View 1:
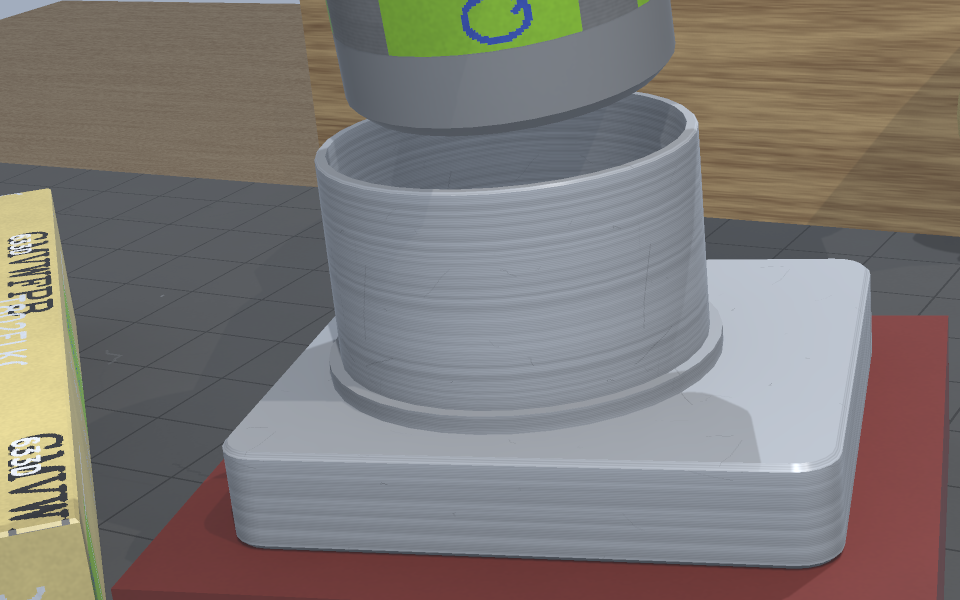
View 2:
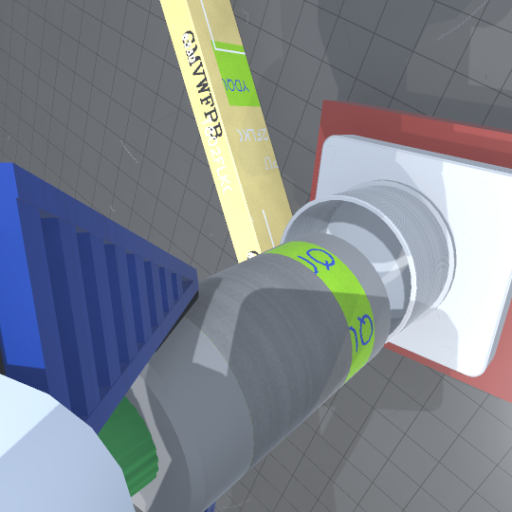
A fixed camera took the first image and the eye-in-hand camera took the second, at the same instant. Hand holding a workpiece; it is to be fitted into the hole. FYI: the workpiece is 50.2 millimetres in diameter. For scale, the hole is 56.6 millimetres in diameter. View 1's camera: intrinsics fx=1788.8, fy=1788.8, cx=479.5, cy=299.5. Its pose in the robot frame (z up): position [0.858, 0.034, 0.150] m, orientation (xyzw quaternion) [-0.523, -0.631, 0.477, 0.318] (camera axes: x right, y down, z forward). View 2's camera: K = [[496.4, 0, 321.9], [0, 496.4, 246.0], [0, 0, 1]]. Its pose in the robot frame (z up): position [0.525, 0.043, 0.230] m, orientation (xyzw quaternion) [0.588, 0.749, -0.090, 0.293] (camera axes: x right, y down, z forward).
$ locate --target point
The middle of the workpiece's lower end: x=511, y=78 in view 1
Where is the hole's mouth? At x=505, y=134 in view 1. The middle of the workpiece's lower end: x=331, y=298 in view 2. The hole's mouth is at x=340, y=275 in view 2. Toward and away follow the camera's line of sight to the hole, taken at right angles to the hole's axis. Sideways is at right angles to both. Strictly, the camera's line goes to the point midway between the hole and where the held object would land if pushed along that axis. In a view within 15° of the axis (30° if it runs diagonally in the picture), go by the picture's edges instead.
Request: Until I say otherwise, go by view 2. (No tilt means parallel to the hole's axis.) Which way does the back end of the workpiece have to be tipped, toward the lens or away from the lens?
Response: Toward the lens
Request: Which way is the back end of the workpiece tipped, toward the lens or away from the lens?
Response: Away from the lens
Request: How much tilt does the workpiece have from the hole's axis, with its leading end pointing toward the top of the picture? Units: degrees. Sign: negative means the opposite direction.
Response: 2.9
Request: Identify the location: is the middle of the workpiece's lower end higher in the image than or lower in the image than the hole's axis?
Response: lower
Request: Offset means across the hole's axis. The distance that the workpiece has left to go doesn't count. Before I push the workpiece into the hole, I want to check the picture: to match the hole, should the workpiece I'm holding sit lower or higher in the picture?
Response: higher
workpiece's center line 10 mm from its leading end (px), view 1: x=501, y=15
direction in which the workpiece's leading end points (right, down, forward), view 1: [0.16, 0.89, 0.43]
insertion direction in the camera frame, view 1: [0.10, 0.93, 0.34]
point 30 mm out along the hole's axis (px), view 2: x=293, y=298
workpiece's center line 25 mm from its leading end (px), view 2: x=287, y=327
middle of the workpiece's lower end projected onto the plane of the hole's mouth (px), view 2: x=346, y=290
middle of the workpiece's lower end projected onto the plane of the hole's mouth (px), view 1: x=517, y=143
